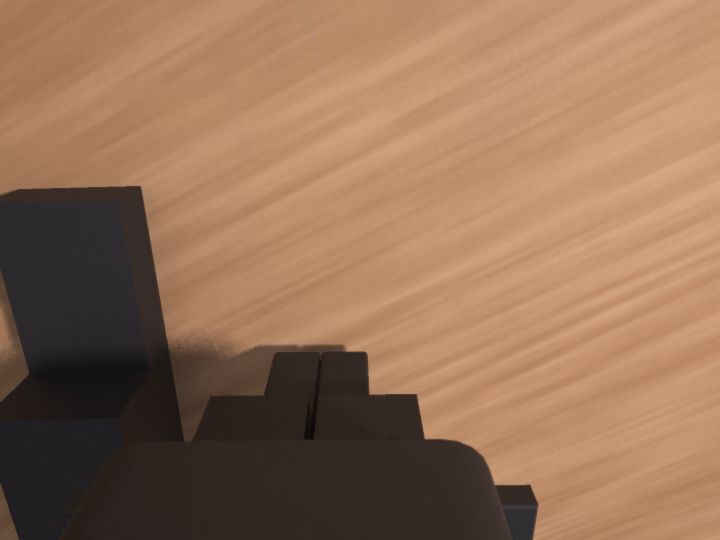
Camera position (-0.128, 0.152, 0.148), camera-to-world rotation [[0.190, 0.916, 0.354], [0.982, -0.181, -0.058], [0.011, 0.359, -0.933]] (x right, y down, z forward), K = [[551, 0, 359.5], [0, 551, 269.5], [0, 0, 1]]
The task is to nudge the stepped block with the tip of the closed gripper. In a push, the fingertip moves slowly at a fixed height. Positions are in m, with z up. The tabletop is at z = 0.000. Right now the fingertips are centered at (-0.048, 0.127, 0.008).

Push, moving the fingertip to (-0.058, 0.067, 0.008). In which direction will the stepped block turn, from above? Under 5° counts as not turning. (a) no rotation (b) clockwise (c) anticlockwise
a
